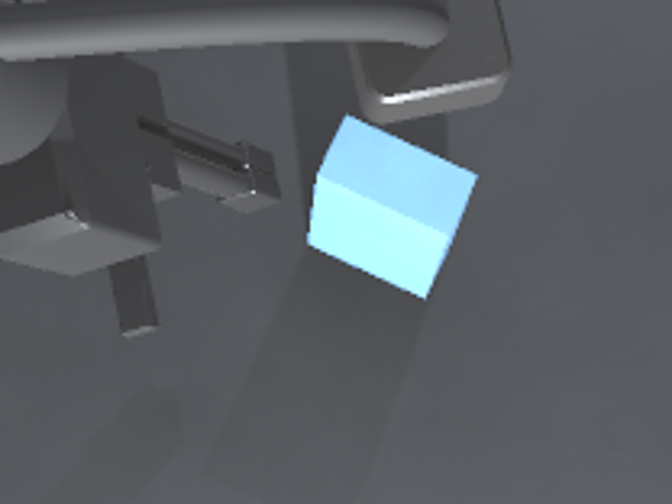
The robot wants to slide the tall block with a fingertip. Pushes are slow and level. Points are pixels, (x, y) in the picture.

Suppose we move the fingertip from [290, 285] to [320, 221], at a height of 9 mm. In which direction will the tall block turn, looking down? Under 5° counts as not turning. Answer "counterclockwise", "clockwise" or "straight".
clockwise
